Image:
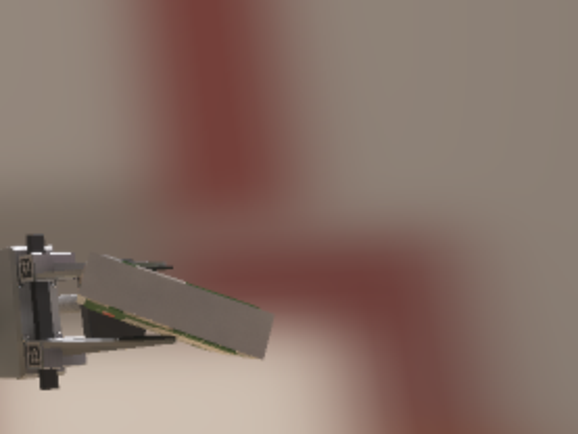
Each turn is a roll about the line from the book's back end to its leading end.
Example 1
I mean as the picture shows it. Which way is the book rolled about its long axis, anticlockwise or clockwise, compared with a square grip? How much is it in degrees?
23 deg clockwise
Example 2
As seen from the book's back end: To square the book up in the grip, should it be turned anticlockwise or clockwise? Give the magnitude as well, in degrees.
23 deg clockwise
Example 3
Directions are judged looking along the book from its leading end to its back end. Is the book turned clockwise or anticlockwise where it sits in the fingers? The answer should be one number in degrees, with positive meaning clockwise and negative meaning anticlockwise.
+23
